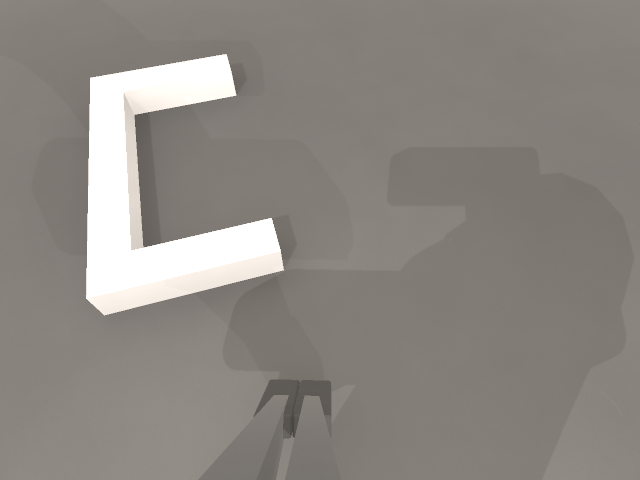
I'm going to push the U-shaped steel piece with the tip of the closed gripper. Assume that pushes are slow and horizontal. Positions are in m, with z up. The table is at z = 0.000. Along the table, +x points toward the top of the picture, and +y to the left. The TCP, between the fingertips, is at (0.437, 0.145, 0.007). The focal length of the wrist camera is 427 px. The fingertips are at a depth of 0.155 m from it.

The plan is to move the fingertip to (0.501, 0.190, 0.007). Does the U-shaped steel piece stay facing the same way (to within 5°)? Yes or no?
Yes

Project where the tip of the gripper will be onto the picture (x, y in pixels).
(200, 241)

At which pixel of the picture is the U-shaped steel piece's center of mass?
(151, 167)

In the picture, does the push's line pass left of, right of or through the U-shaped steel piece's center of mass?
Through it
